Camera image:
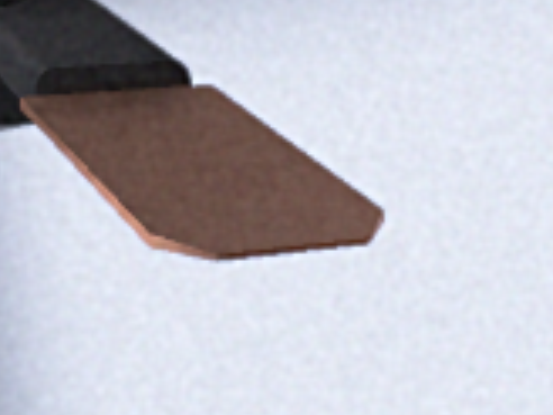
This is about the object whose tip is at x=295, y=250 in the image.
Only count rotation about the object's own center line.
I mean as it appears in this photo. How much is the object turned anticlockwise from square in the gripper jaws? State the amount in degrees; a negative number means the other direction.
-11
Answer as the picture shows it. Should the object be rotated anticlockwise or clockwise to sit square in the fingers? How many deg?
anticlockwise, 11 deg
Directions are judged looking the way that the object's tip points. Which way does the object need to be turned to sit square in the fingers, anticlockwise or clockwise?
clockwise
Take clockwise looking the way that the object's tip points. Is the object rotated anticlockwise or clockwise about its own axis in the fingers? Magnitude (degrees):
anticlockwise, 11 deg
